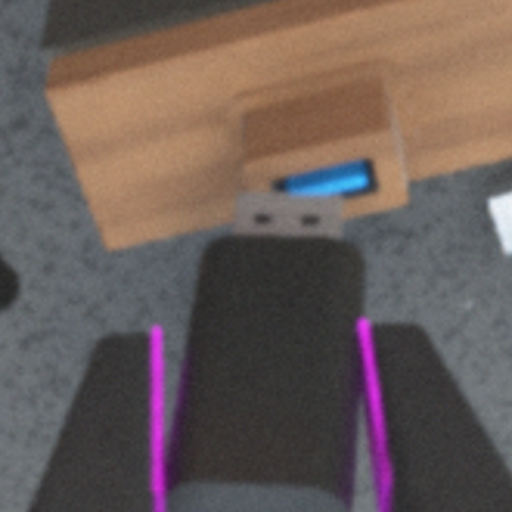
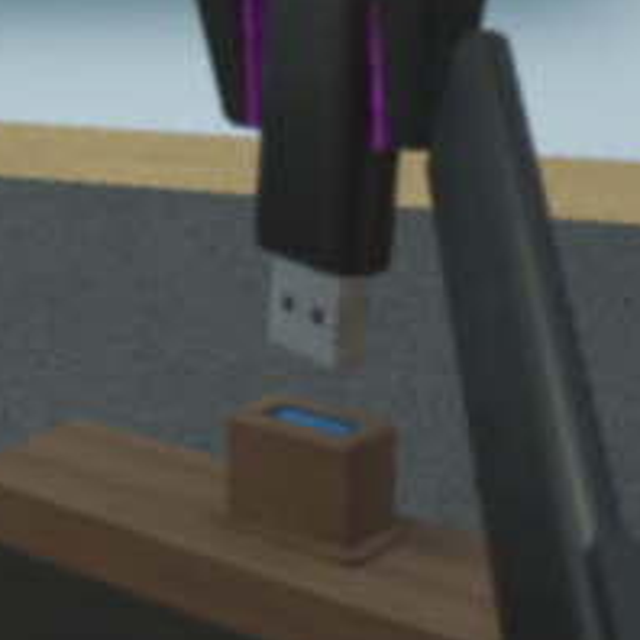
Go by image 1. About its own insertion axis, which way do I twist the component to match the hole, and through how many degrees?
Counterclockwise, through 15 degrees.
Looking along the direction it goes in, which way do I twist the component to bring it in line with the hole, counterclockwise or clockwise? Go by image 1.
Twist it 15° counterclockwise.
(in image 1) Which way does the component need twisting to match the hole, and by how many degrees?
Counterclockwise, 15°
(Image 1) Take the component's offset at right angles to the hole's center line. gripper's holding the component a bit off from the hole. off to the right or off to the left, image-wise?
to the left
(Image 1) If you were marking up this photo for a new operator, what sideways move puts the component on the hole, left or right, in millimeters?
Right, 4.2 mm
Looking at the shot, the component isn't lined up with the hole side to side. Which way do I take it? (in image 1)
Right
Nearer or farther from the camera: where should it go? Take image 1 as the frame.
farther
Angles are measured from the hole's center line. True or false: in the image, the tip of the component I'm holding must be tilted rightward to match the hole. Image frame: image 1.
False
